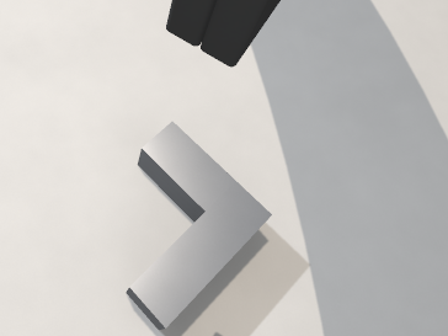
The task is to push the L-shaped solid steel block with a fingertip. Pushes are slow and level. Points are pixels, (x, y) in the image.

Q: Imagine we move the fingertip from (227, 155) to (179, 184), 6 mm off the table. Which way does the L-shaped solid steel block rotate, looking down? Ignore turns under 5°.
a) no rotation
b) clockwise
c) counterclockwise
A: c
